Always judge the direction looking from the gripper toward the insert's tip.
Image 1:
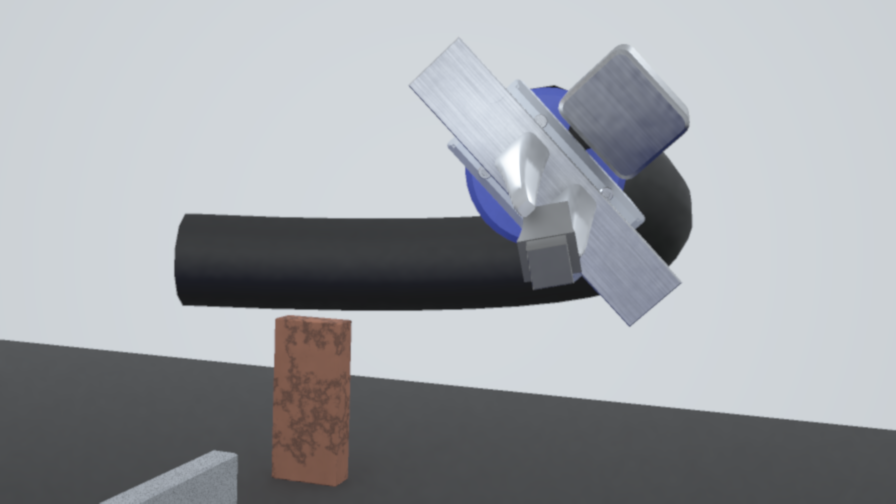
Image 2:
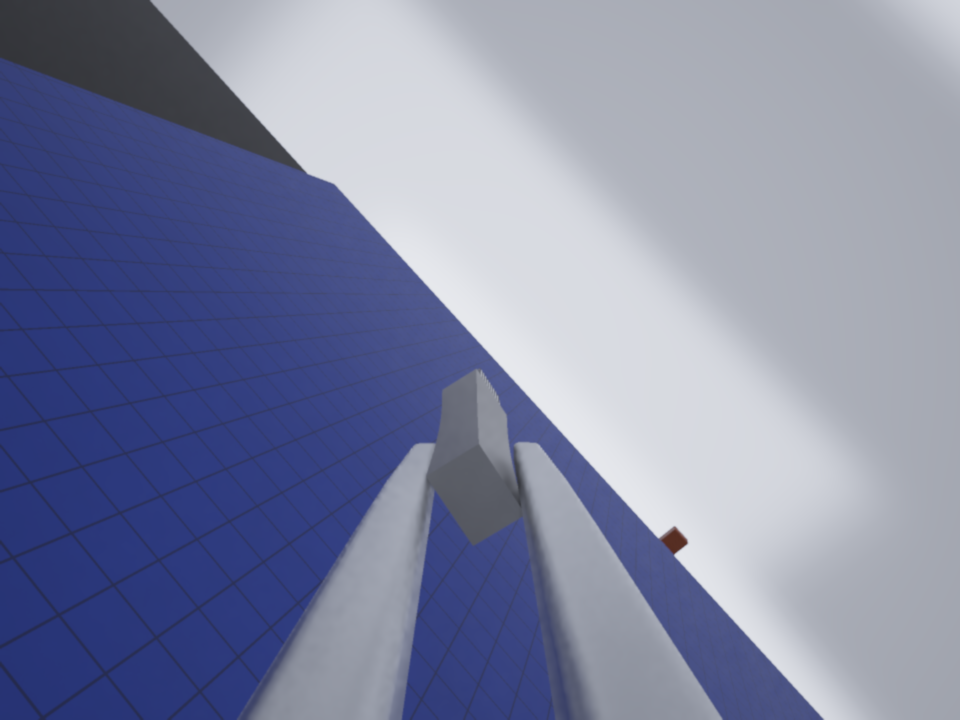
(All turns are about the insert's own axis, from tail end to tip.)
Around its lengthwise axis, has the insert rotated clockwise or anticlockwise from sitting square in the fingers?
anticlockwise
